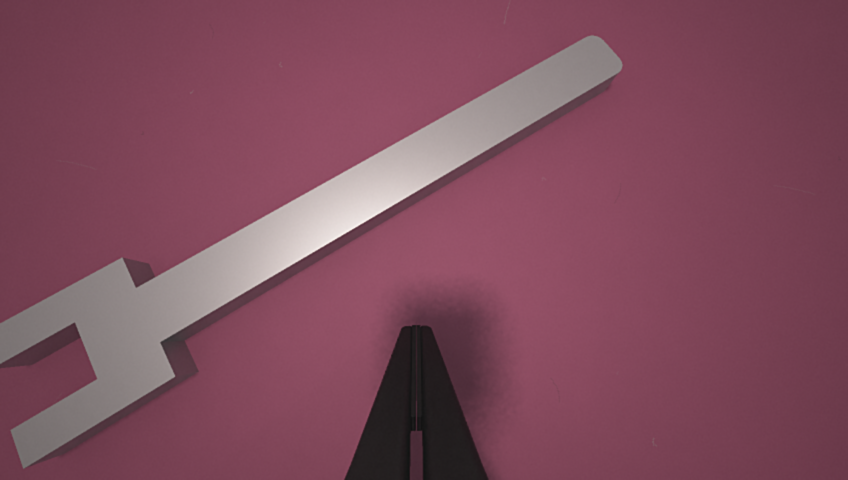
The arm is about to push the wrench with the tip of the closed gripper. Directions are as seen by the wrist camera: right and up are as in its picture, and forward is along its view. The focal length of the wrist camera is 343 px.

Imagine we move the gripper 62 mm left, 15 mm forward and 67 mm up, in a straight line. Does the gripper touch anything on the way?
Yes

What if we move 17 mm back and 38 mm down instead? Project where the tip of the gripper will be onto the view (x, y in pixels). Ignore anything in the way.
(415, 465)
